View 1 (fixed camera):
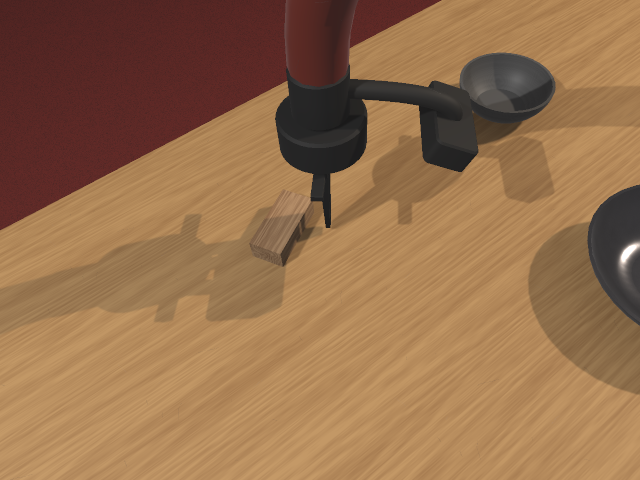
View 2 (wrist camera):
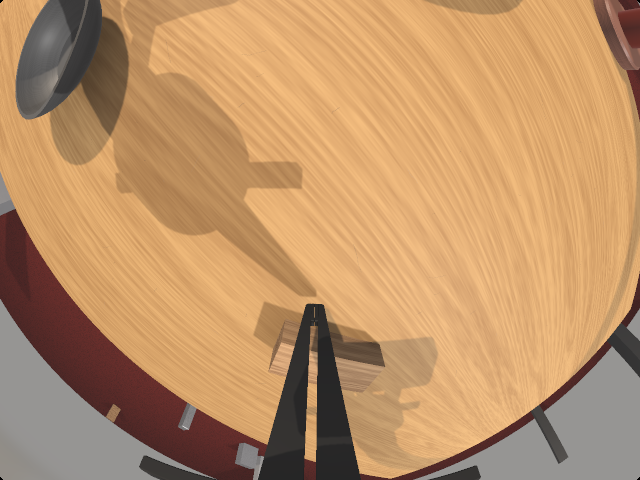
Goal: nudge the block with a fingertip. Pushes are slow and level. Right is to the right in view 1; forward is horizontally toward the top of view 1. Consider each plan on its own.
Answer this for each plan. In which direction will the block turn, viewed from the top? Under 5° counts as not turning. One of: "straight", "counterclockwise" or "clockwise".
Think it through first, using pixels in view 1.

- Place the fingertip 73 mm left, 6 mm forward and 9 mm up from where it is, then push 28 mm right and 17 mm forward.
Center of mass: (283, 227)
Path: (253, 216) to (282, 201)
Looking along the push, its line passes 25 mm left of the center of mass.
Pushing on the left turns it clockwise.
Answer: clockwise

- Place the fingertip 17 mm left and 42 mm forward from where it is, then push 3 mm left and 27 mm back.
Center of mass: (283, 227)
Path: (312, 192) to (308, 213)
Looking along the push, its line passes 22 mm left of the center of mass.
Pushing on the left turns it clockwise.
Answer: clockwise

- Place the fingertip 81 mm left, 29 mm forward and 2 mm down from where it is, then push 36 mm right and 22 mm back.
Center of mass: (283, 227)
Path: (249, 205) to (283, 221)
Looking along the push, its line passes 9 mm left of the center of mass.
Pushing on the left turns it clockwise.
Answer: clockwise

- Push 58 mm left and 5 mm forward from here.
Center of mass: (283, 227)
Path: (328, 224) to (270, 221)
Looking along the push, its line passes 9 mm right of the center of mass.
Pushing on the right turns it counterclockwise.
Answer: counterclockwise

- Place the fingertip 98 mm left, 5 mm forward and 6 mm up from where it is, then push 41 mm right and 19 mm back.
Center of mass: (283, 227)
Path: (229, 219) to (269, 234)
Looking along the push, its line passes 14 mm right of the center of mass.
Pushing on the right turns it counterclockwise.
Answer: counterclockwise

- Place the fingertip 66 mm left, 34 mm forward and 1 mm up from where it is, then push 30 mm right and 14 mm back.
Center of mass: (283, 227)
Path: (263, 199) to (292, 208)
Looking along the push, its line passes 26 mm left of the center of mass.
Pushing on the left turns it clockwise.
Answer: clockwise
